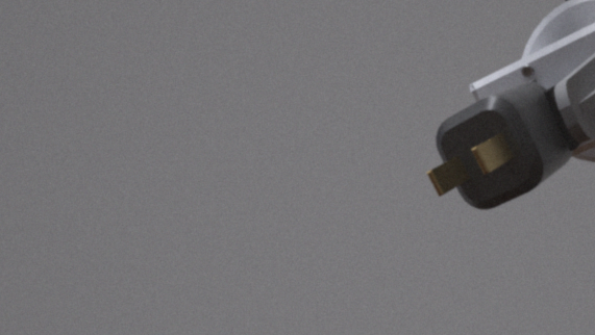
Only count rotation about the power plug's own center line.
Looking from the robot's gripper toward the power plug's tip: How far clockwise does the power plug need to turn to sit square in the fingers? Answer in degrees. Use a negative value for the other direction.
-3
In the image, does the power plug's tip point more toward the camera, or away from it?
toward
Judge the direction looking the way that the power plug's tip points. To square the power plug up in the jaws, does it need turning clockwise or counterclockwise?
counterclockwise
